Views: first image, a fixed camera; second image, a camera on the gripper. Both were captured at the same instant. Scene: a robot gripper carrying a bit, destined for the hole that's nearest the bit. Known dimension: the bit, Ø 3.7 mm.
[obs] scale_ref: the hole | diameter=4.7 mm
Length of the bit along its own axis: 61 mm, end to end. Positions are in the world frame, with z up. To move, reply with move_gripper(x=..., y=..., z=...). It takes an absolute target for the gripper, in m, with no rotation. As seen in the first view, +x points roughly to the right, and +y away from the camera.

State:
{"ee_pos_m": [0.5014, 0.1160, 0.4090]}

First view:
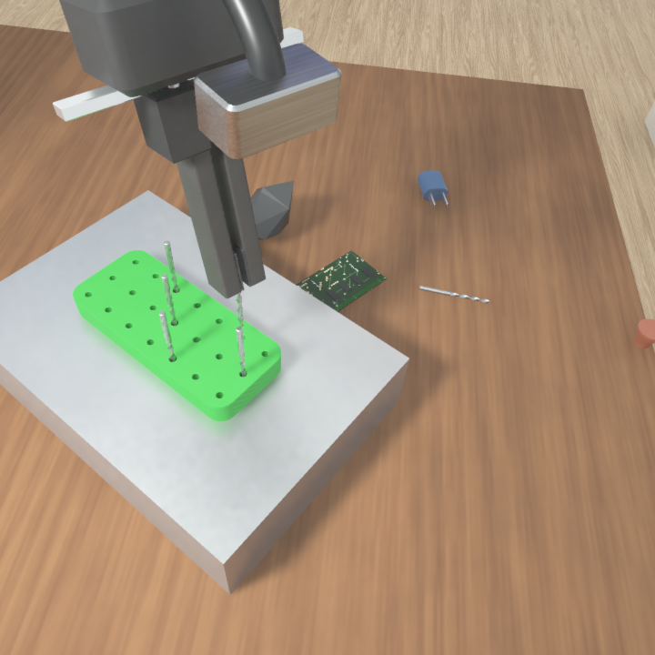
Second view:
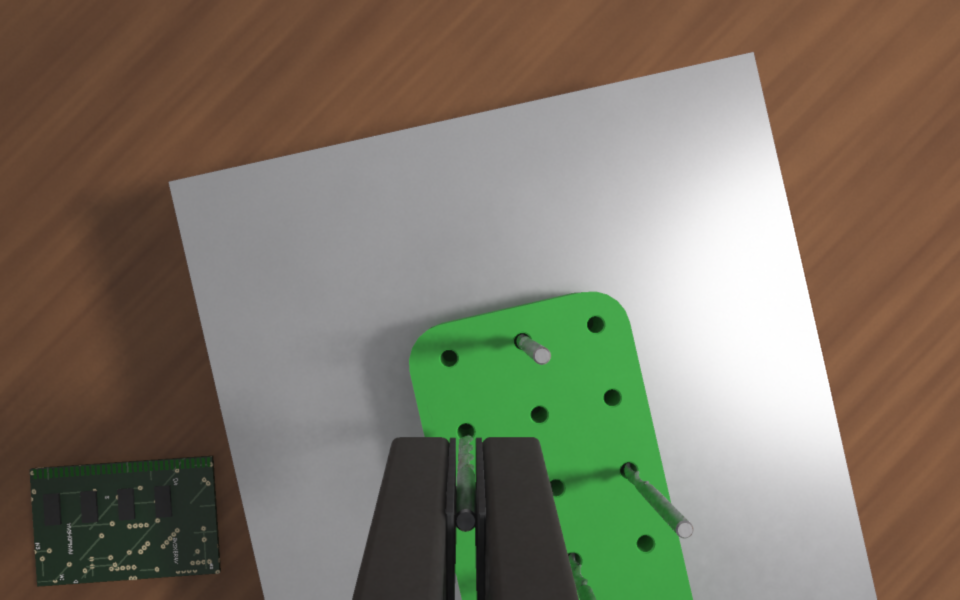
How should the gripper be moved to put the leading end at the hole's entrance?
move_gripper(x=0.5012, y=0.1163, z=0.3975)

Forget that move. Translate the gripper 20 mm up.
move_gripper(x=0.5014, y=0.1160, z=0.4290)
